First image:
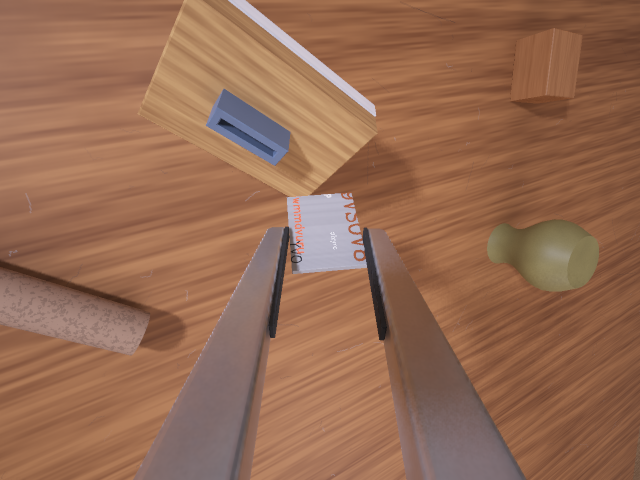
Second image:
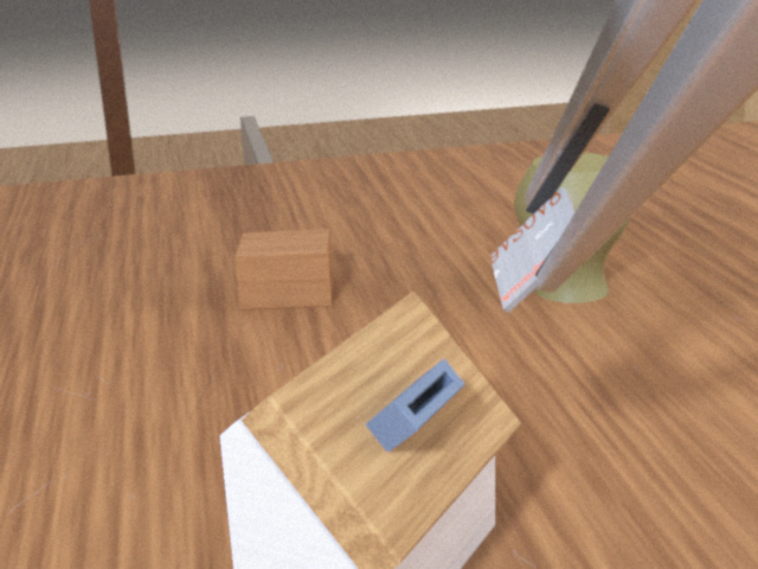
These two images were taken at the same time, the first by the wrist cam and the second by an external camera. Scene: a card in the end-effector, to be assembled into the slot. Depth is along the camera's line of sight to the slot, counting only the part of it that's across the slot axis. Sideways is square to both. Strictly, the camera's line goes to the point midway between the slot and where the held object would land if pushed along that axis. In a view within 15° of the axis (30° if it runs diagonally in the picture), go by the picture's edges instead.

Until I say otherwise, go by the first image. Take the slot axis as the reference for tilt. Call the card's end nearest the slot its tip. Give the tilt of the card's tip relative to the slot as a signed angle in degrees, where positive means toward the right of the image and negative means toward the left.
-7.0°

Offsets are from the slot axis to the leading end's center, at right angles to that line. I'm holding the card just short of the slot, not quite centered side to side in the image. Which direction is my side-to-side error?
Rightward.

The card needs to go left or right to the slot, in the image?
Left

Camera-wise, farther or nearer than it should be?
Farther

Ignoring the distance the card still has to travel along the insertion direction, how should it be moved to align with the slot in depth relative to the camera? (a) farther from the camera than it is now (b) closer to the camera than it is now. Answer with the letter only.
b

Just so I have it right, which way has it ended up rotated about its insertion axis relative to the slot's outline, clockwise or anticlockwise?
Anticlockwise

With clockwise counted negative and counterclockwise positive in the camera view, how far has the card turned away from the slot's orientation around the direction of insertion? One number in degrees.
+38.1°

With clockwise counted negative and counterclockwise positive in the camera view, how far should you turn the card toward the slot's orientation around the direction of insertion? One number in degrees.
-38.1°
